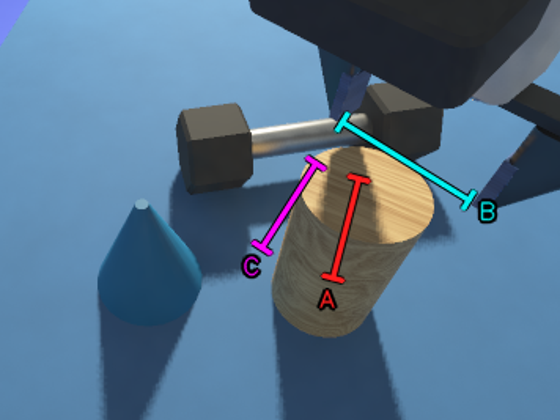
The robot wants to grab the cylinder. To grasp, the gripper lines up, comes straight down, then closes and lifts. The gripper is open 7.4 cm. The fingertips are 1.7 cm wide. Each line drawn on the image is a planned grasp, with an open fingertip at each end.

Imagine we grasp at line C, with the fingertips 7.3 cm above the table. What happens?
It slips out as the fingers close.
